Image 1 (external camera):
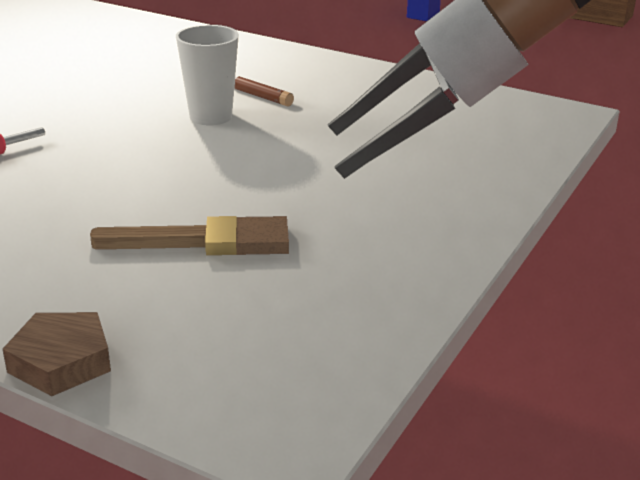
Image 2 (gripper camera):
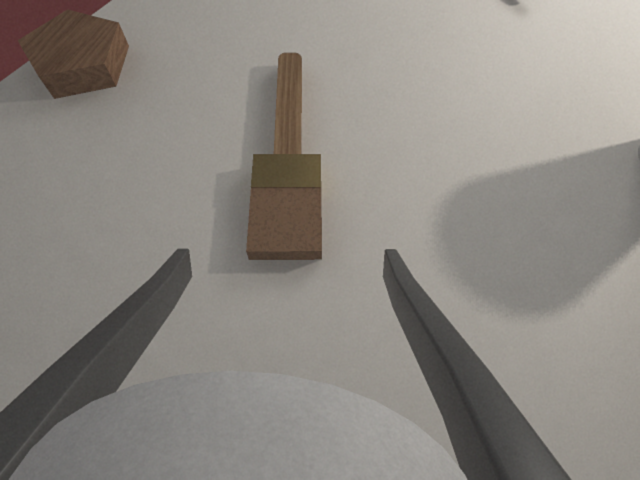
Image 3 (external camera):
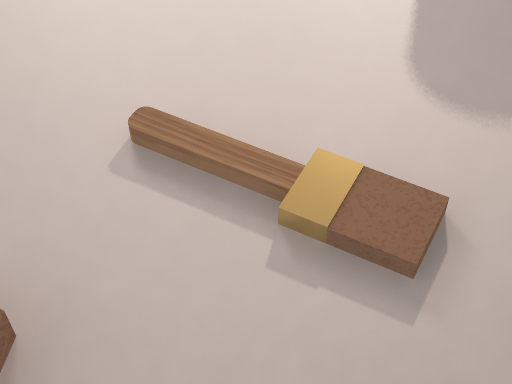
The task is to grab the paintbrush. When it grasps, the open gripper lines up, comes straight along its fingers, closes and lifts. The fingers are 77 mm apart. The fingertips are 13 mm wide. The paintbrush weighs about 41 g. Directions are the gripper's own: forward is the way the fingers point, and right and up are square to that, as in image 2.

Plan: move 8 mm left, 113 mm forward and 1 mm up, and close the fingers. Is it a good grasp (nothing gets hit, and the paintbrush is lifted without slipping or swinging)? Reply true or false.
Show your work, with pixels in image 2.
Open fingertips: [224, 185] and [345, 186]
Their height above the table: 12 mm
Way in: clear.
The fingers overlap it by 8 mm from their tips.
Width at the pads: 44 mm
Once gripped, the pads press on it head-on.
Weight: about 41 g
Center of mass: [287, 162]
The pads can hold that.
Answer: true

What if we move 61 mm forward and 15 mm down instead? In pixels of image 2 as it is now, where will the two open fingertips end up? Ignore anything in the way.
[223, 240] and [365, 240]

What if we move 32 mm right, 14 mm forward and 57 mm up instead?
[269, 111] and [471, 113]

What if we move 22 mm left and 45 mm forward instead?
[169, 223] and [325, 224]

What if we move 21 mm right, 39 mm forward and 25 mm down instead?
[257, 275] and [410, 275]

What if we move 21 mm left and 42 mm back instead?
[87, 321] and [336, 321]

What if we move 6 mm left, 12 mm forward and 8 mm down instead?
[186, 268] and [365, 269]

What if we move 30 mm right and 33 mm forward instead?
[273, 233] and [436, 233]
